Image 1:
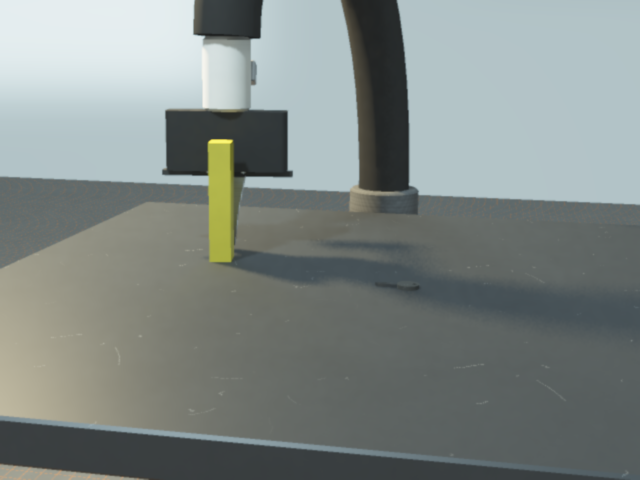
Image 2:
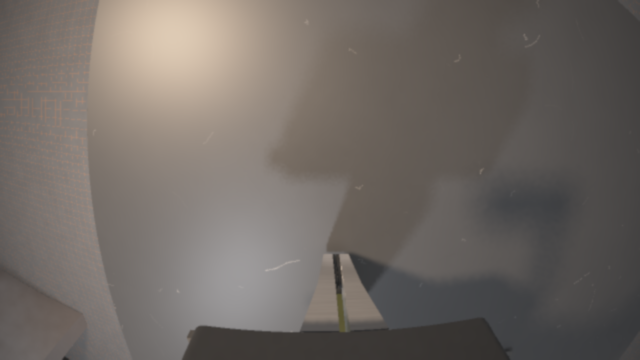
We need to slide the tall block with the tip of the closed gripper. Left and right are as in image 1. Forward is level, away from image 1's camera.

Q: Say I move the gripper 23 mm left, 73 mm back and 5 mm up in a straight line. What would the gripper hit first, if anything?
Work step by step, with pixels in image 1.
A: Path of the gripper's tip: (228, 244) to (196, 255)
Height above the table: 4 mm to 10 mm
After 19 mm, the body of the gripper hits the tall block at (233, 146).
Answer: The tall block
